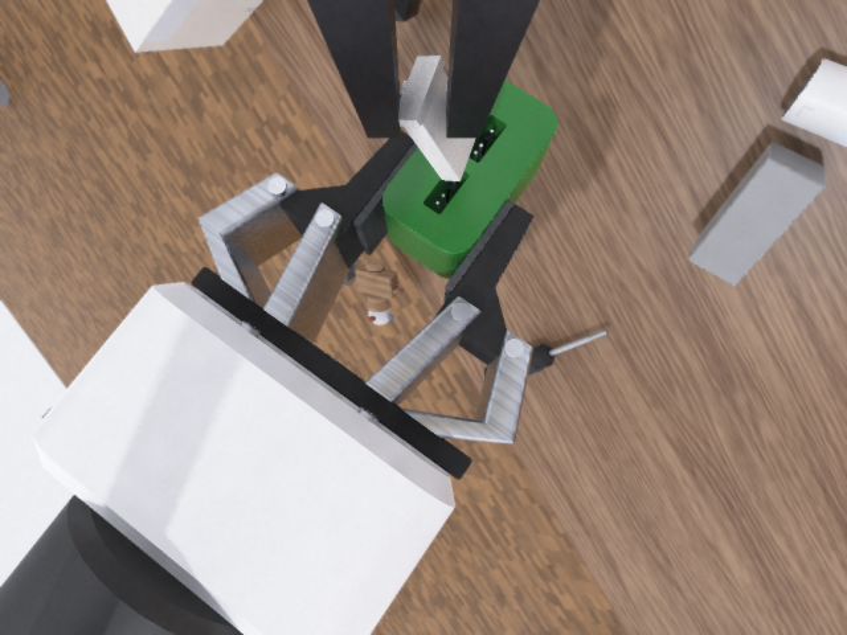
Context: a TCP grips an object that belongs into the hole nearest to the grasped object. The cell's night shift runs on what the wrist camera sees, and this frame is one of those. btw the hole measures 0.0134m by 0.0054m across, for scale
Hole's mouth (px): (446, 188)
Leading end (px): (460, 156)
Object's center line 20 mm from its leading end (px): (423, 98)
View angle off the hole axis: 26°
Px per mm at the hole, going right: 4.0
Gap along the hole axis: 11 mm
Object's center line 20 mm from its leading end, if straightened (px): (467, 103)
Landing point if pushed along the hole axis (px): (457, 178)
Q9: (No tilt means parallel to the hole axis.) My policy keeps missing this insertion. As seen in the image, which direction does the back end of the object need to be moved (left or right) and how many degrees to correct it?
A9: Right, 26 degrees
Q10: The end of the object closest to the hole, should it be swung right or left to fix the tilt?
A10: It should be swung left.
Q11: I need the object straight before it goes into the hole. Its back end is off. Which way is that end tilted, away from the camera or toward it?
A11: Away from the camera.
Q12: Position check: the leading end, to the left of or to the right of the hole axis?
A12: Right
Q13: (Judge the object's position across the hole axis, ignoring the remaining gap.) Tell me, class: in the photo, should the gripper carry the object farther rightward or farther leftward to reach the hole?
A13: It should carry it farther leftward.
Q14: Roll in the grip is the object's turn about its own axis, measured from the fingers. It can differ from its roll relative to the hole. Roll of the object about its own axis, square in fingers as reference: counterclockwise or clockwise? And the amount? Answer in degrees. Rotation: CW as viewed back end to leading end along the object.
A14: Clockwise, 21°
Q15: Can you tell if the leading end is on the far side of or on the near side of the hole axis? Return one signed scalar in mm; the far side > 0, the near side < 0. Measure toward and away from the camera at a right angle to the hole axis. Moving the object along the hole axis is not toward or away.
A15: +3
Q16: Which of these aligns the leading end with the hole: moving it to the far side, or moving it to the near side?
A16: Near side
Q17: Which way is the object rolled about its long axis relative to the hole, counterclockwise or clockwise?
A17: Counterclockwise
